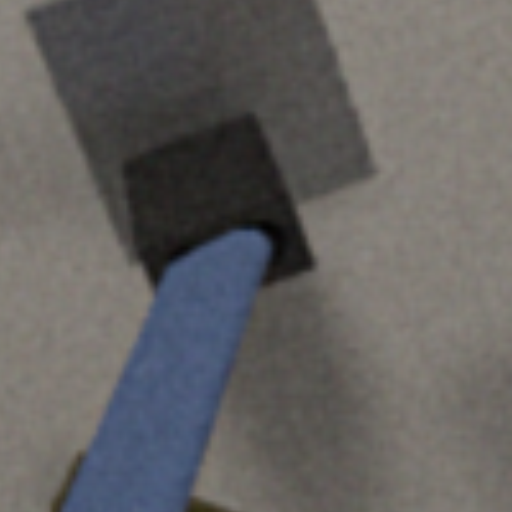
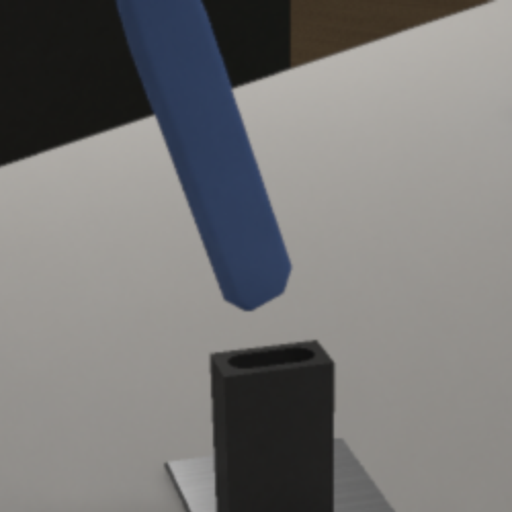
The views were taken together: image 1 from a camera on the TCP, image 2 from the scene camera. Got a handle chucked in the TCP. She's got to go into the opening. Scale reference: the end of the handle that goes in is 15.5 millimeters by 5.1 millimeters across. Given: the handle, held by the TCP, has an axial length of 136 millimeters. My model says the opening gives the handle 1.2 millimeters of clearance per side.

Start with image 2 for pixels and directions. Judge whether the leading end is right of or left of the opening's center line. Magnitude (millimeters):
1 mm left

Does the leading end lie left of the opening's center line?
Yes

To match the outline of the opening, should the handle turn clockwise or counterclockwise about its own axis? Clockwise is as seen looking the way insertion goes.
Clockwise

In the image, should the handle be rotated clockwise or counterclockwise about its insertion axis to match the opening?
clockwise

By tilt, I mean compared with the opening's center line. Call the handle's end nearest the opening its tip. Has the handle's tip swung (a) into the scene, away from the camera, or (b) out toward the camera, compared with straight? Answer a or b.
a

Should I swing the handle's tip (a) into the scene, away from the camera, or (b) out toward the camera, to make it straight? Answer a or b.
b
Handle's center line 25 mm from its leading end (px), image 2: (223, 185)
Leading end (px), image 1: (222, 249)
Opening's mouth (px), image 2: (271, 357)
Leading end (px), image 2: (264, 300)
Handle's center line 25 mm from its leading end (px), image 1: (184, 349)
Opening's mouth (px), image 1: (226, 258)
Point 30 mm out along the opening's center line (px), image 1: (254, 353)

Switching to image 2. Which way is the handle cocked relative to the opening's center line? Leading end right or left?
Right

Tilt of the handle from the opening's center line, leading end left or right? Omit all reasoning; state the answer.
Right
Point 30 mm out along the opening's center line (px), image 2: (268, 210)

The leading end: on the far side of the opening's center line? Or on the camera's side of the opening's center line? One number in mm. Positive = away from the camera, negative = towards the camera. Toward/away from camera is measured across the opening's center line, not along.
+6

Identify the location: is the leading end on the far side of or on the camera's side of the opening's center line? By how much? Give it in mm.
6 mm to the far side
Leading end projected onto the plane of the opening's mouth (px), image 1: (214, 222)
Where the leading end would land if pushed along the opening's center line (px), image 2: (265, 347)
